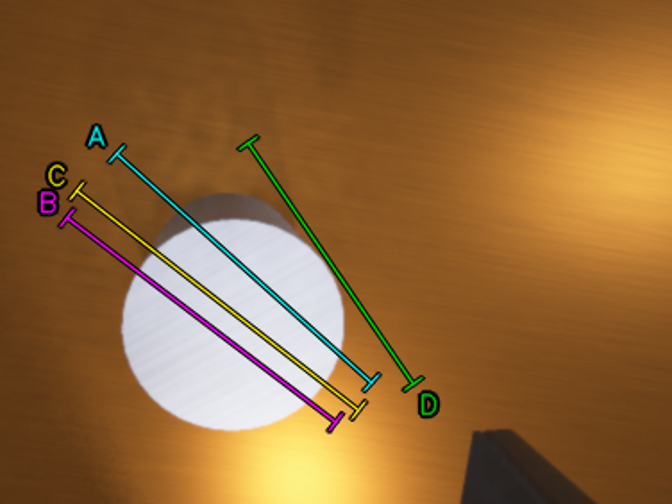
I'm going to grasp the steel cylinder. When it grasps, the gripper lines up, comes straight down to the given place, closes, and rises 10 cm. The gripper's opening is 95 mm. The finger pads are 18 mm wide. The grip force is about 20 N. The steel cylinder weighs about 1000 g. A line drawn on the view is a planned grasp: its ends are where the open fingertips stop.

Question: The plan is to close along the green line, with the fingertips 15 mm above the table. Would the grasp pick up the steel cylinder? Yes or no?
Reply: No
